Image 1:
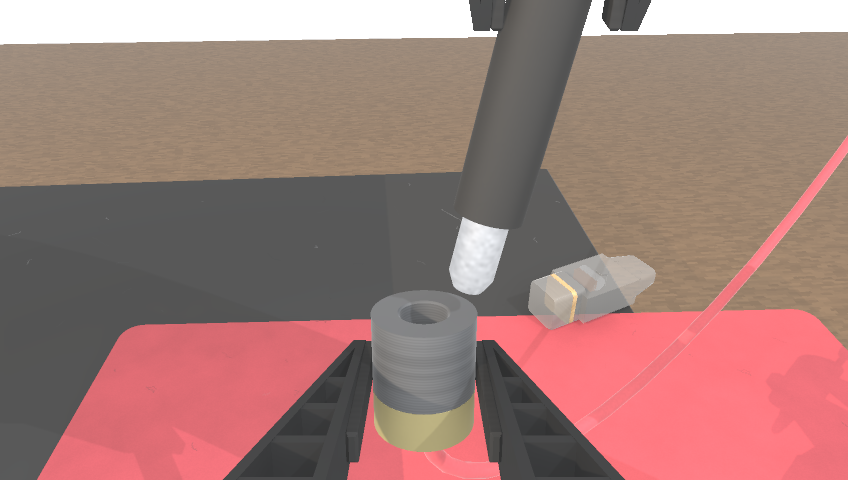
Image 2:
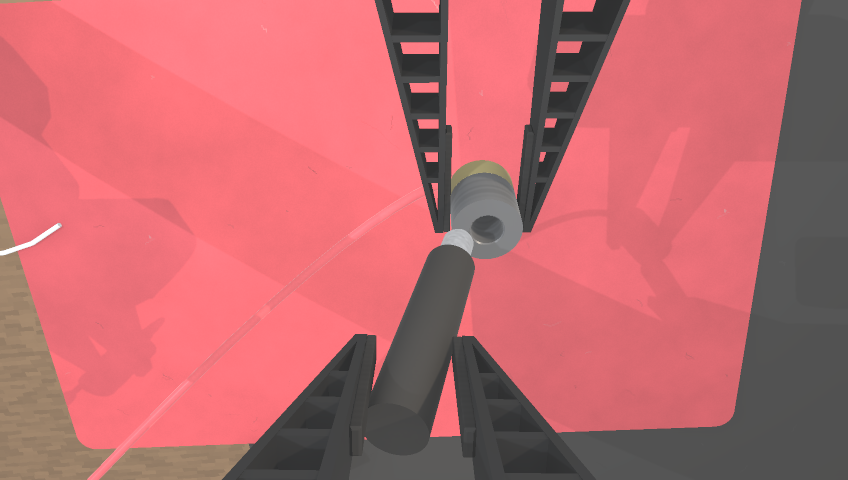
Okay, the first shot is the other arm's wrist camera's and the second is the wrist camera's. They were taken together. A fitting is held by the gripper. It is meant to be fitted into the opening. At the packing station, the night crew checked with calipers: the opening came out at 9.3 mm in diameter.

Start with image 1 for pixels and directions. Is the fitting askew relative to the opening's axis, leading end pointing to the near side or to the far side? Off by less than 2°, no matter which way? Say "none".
Far side

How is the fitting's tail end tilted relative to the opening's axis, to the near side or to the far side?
Near side

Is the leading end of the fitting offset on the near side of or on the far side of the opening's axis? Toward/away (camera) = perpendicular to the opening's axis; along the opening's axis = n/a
Near side

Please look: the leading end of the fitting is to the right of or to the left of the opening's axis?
Right

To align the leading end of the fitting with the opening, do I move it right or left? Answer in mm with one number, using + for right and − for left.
-8.1

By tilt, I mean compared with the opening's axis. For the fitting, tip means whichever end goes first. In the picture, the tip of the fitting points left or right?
left

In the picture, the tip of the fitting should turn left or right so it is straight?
right
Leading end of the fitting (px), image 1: (467,286)
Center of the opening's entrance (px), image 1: (424,311)
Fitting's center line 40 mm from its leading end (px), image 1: (529,67)
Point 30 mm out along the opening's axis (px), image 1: (424,154)
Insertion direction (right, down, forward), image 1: [0.00, 0.94, 0.33]
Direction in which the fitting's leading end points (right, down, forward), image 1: [-0.22, 0.89, 0.39]
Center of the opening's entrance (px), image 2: (487,230)
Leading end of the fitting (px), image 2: (459,237)
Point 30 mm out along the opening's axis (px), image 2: (498,298)
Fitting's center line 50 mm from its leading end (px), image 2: (419,357)
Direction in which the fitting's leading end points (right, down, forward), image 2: [0.22, -0.49, 0.85]
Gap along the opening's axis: 5.7 mm
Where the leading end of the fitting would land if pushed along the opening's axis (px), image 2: (458,226)
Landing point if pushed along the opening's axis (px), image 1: (466,315)
